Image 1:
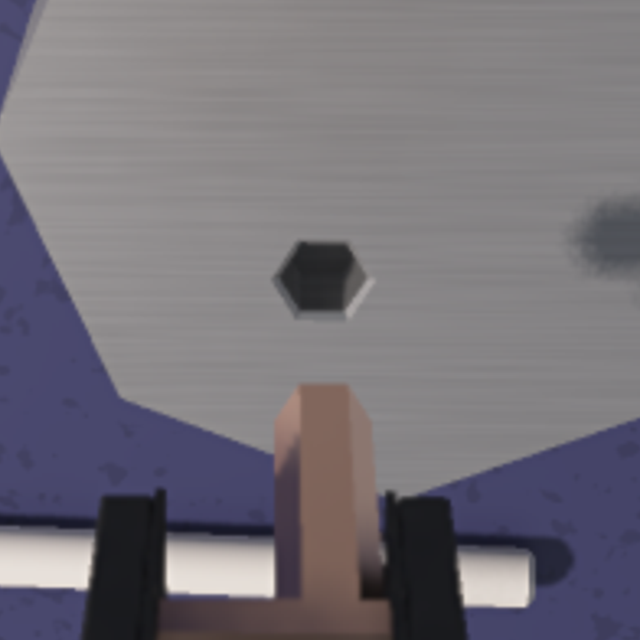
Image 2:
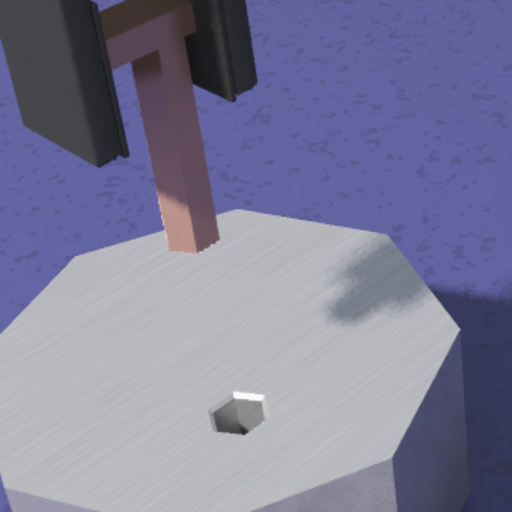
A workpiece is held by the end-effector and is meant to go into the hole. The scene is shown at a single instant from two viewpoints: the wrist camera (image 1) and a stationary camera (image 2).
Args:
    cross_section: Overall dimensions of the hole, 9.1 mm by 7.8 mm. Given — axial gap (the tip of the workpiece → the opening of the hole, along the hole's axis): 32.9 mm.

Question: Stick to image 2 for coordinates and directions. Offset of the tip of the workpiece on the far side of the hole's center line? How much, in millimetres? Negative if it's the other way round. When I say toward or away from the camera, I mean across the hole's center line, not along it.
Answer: 1.9
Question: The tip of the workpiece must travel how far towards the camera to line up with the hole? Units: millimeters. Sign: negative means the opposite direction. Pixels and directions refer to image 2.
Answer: 1.9
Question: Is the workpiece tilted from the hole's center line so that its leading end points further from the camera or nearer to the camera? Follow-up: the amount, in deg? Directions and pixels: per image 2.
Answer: 0°
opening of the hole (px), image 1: (323, 280)
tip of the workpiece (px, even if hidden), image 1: (323, 417)
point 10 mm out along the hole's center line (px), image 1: (324, 325)
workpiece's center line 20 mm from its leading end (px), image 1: (327, 542)
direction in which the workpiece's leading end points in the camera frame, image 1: [0.02, -0.40, 0.92]
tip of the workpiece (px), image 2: (193, 240)
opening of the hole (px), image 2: (239, 413)
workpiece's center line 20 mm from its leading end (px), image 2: (170, 122)
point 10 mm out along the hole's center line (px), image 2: (230, 365)
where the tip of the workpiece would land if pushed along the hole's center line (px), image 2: (225, 407)
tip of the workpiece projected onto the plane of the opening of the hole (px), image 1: (317, 256)
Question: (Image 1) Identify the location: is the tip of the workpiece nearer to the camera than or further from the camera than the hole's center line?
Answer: nearer
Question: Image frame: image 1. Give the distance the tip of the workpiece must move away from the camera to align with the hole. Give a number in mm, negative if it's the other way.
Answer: 2.7
